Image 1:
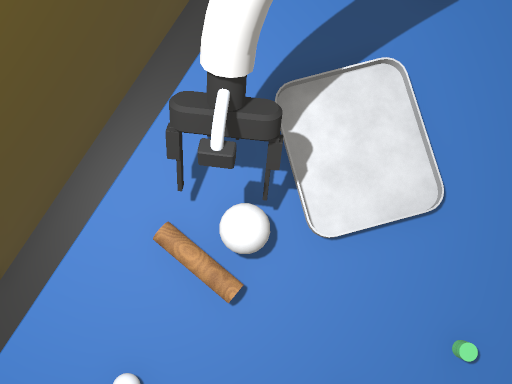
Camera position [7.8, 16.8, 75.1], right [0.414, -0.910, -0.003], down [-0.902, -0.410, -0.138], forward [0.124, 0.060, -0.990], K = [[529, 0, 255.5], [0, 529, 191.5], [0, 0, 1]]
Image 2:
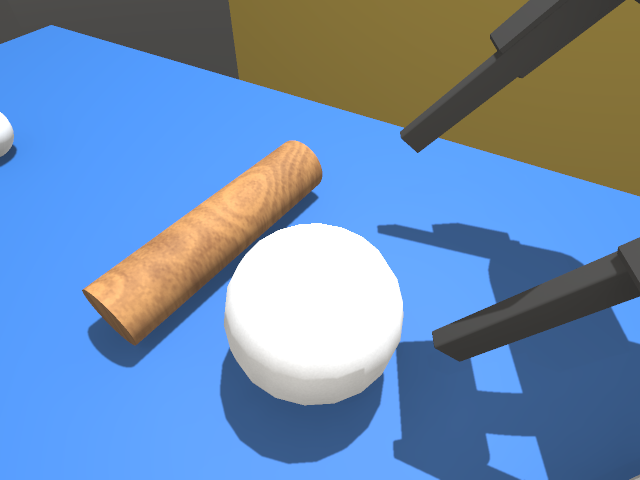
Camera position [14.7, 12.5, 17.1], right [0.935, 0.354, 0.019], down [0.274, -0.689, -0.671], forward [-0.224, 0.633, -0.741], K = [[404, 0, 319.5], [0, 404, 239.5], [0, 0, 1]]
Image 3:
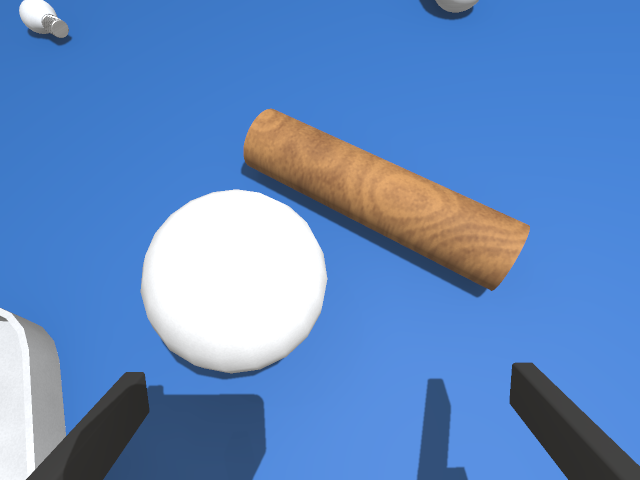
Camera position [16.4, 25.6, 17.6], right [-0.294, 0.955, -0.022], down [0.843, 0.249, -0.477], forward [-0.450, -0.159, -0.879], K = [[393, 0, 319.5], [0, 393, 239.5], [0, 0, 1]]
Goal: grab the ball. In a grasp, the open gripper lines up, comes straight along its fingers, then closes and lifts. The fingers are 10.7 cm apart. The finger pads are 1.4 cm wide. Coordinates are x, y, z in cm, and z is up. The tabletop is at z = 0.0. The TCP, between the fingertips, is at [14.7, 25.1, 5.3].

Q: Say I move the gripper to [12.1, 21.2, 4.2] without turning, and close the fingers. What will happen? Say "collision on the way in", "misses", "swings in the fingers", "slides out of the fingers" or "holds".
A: holds
